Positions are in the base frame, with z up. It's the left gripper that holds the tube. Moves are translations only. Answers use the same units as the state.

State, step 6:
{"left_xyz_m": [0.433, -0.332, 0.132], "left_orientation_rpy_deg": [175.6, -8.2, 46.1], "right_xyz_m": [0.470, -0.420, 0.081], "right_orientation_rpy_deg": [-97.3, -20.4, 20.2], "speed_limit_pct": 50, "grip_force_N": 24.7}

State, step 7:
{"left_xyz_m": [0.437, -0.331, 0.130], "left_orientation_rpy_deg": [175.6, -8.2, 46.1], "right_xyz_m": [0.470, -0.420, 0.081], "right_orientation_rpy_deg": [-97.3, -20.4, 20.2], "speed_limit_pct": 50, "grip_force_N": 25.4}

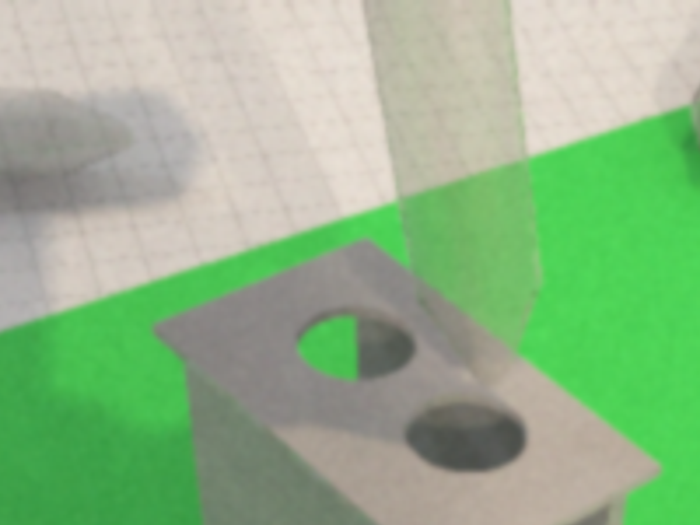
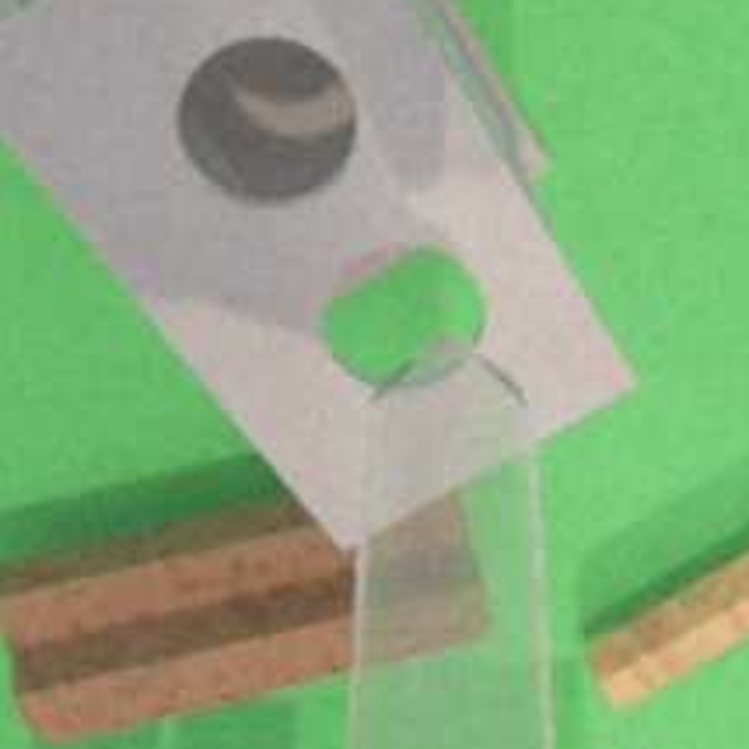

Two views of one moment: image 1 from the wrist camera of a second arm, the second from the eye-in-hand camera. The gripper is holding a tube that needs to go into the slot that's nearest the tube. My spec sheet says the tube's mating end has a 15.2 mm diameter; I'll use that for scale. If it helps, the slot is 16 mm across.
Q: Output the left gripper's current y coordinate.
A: -0.331
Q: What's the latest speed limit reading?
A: 50%
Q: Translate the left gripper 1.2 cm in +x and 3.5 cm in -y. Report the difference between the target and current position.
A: [0.012, -0.035, 0.000]
